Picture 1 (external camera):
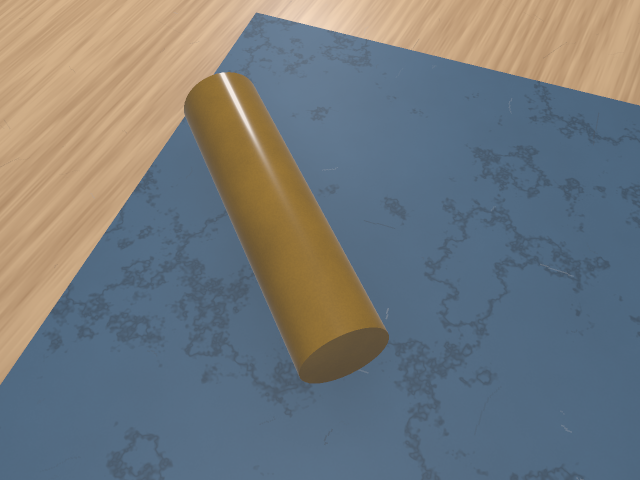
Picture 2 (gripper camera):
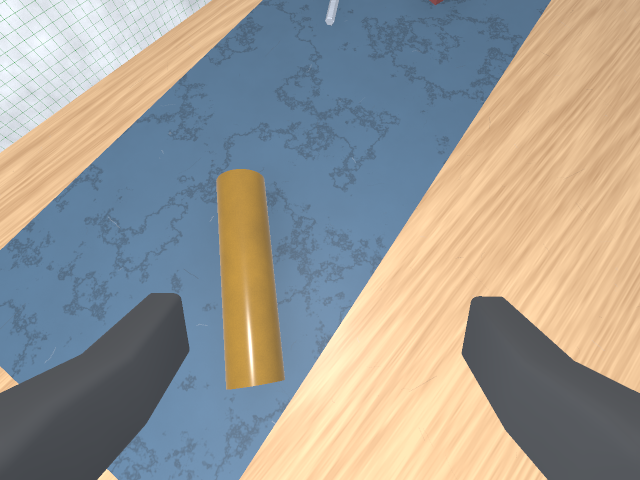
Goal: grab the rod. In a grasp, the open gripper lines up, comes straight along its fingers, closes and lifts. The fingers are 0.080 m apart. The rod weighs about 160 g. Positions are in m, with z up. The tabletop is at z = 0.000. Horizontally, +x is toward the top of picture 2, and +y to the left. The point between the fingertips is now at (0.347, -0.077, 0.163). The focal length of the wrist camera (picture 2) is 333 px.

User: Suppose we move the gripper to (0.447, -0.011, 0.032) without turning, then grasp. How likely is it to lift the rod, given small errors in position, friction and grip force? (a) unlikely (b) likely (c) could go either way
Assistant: c

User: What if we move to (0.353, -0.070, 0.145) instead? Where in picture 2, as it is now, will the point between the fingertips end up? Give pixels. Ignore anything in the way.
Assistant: (303, 312)

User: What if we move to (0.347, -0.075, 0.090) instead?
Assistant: (319, 339)

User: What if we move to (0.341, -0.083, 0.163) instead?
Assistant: (346, 346)

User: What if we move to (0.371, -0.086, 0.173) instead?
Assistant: (356, 235)
